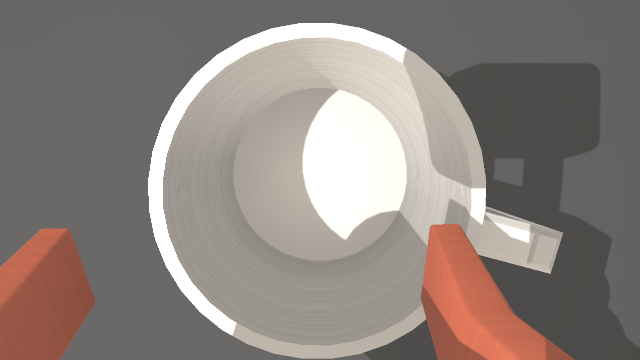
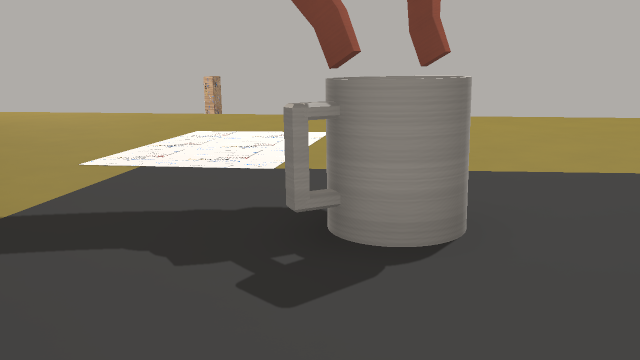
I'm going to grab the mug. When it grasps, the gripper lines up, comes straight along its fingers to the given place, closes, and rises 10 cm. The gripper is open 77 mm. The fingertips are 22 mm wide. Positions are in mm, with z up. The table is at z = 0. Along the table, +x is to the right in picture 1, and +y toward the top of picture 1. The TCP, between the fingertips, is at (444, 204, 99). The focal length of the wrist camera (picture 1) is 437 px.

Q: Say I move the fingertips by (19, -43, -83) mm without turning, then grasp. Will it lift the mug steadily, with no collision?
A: No.

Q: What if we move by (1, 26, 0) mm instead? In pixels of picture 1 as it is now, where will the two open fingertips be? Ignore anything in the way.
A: (82, 152) and (429, 147)

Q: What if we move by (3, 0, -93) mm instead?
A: (206, 211) and (382, 209)
